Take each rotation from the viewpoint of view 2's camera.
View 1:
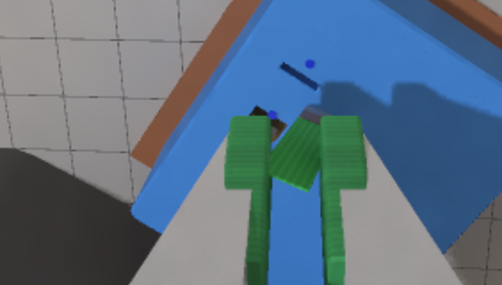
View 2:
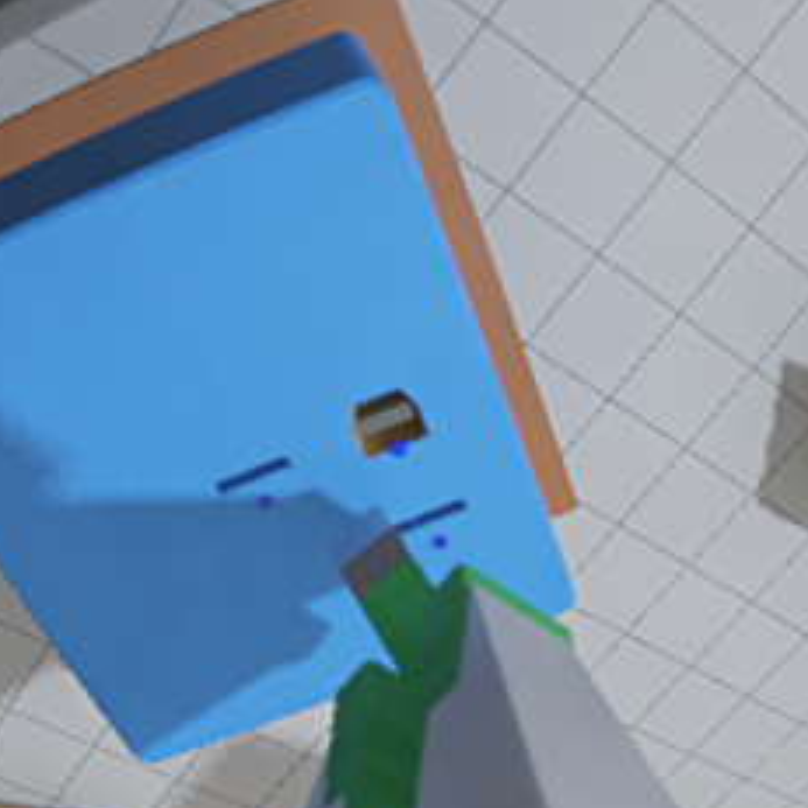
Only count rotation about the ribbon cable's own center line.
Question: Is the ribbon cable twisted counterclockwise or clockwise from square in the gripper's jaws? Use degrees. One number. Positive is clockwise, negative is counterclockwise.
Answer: +20
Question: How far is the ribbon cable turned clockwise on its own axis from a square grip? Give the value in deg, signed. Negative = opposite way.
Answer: +20
